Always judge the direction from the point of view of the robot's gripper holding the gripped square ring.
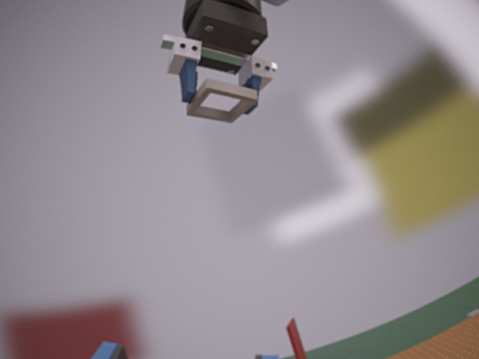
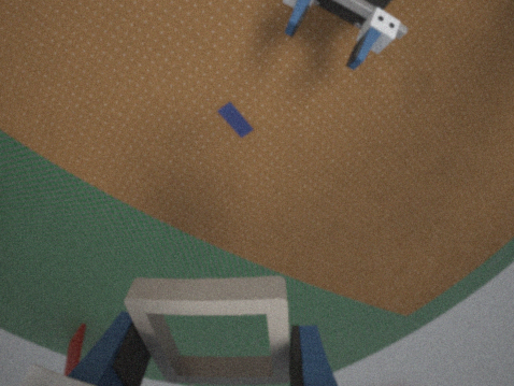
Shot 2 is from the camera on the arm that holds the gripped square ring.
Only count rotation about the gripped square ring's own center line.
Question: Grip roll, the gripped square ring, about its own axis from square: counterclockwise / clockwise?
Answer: counterclockwise
